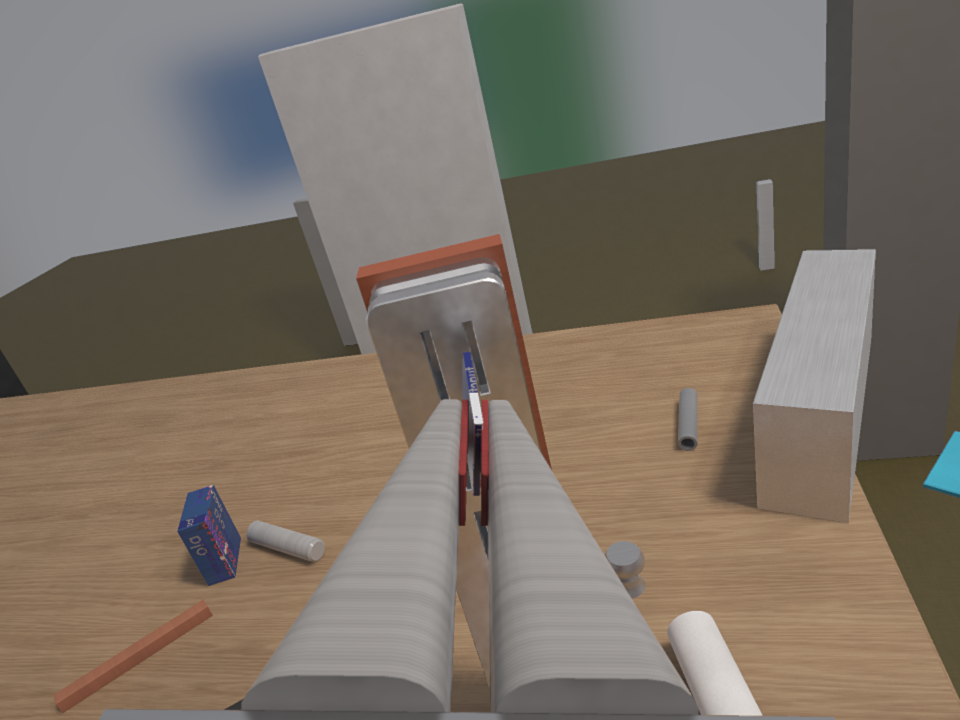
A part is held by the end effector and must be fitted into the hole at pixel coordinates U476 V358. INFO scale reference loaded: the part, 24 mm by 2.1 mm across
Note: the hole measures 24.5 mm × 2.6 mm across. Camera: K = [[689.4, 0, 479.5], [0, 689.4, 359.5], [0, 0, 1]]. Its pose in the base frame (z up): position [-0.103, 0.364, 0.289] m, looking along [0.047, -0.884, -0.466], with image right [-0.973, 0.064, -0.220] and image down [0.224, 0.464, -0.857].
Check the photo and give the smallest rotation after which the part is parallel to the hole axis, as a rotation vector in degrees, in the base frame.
[6, 0, -1]
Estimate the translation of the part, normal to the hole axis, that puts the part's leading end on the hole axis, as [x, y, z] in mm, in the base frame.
[-4.4, 0.0, 3.8]
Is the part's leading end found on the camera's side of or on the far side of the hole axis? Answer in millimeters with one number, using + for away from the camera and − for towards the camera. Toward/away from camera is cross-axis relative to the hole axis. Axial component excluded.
4
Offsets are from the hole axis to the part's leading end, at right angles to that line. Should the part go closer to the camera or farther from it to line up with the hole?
Closer
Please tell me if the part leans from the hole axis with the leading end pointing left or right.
left
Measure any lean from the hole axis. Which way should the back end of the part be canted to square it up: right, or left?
It should be canted left.
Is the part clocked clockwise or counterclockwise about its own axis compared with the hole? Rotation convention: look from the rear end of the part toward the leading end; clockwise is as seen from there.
clockwise
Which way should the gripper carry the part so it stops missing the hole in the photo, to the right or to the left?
It should carry it to the right.
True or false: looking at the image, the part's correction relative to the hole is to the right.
True
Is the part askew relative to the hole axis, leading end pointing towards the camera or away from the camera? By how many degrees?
5.6 degrees towards
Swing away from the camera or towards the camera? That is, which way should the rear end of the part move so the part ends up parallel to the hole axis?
towards
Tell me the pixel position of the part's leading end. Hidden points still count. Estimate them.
(465, 387)
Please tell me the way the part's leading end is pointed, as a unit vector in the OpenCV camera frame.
[-0.11, -0.54, 0.83]
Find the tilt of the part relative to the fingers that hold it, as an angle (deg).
9.1
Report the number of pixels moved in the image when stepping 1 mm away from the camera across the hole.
3.0
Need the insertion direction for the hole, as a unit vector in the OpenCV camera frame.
[-0.06, -0.46, 0.88]
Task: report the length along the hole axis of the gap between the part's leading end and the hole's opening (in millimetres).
8
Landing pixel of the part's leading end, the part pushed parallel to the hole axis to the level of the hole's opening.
(464, 373)
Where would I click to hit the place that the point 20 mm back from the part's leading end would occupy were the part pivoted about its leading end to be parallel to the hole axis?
(469, 425)
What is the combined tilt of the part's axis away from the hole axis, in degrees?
6.0
